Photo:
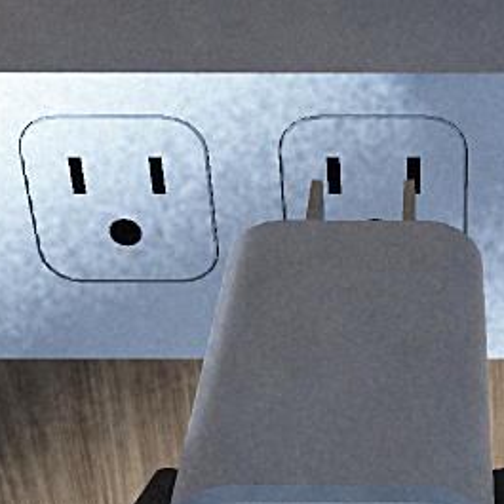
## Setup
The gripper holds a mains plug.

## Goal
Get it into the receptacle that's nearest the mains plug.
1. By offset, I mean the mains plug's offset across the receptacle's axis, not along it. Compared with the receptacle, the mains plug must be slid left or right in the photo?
Right

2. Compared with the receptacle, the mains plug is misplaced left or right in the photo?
Left

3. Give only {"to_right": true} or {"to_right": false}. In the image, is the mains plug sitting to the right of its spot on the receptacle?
{"to_right": false}

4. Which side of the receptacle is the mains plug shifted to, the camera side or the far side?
The camera side, 10.6 mm.
